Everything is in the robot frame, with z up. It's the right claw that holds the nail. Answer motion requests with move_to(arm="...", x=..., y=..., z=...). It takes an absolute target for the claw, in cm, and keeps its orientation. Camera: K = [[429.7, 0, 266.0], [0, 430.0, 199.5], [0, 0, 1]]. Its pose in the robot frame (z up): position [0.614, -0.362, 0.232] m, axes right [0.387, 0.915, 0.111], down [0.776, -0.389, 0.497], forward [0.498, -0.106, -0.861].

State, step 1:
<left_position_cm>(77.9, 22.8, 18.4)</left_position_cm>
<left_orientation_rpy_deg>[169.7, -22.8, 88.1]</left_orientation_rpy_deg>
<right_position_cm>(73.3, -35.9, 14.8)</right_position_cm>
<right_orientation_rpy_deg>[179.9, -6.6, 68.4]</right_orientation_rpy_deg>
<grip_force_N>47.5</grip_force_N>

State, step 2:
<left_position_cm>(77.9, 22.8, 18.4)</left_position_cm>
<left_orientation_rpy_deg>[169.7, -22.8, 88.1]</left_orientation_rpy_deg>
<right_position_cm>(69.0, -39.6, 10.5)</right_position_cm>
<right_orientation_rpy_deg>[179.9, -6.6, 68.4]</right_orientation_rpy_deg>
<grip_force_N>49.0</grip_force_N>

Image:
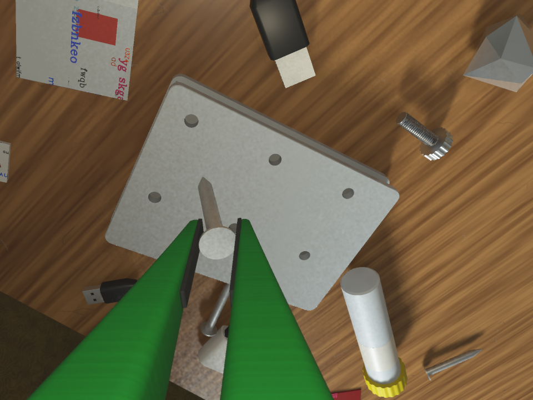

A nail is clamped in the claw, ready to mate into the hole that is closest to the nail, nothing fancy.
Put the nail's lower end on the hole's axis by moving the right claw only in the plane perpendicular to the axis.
move_to(arm="right", x=67.8, y=-39.7, z=10.5)
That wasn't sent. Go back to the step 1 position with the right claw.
move_to(arm="right", x=73.3, y=-35.9, z=14.8)
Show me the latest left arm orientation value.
[169.7, -22.8, 88.1]
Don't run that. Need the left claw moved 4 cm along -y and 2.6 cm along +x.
move_to(arm="left", x=80.5, y=18.8, z=18.4)
